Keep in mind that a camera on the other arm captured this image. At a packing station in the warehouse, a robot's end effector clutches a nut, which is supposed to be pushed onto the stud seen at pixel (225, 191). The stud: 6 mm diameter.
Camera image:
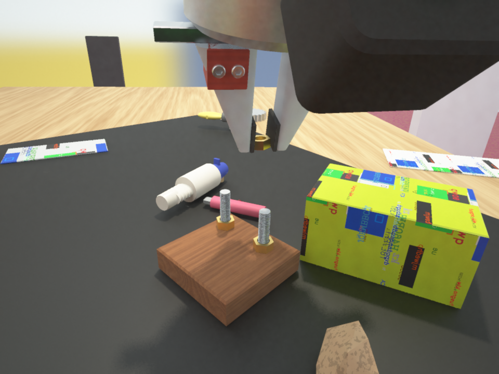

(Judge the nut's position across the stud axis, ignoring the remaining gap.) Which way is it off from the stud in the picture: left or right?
Right
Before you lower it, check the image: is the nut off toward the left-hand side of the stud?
No
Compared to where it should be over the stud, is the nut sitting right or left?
right
